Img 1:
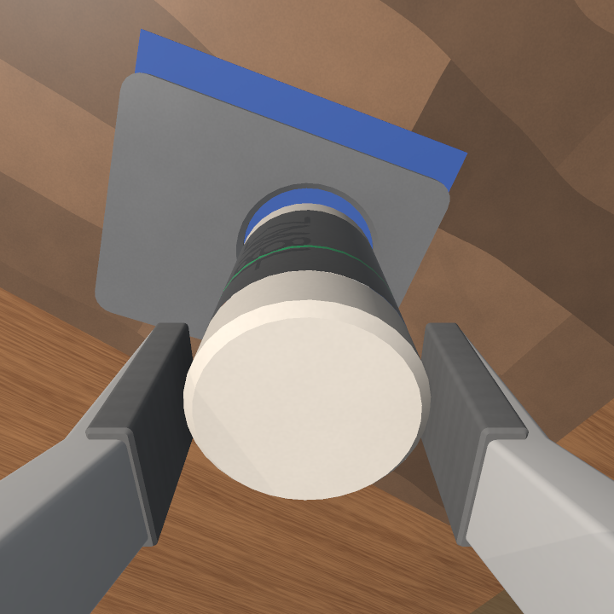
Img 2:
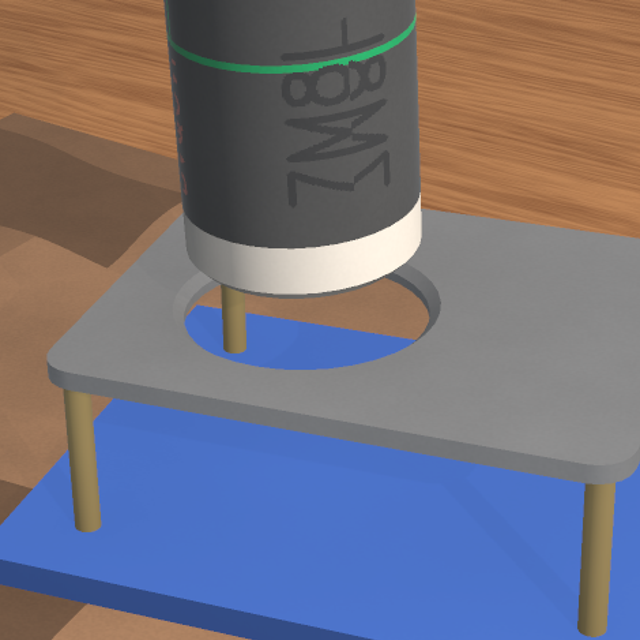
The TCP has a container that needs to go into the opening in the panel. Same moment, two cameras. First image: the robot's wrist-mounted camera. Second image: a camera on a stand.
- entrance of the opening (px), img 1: (307, 256)
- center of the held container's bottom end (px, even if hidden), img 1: (307, 268)
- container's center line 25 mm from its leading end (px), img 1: (307, 301)
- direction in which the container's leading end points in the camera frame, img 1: [0.00, -0.43, 0.90]
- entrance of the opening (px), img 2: (306, 304)
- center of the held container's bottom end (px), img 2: (304, 247)
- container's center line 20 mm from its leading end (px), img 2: (298, 148)
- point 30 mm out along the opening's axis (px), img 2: (302, 155)
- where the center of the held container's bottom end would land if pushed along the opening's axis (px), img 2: (305, 304)
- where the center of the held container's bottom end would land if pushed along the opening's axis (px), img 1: (308, 256)

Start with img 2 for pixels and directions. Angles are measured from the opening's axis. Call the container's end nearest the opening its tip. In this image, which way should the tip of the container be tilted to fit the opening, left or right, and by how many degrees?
Left, 2 degrees

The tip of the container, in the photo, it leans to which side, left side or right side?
right
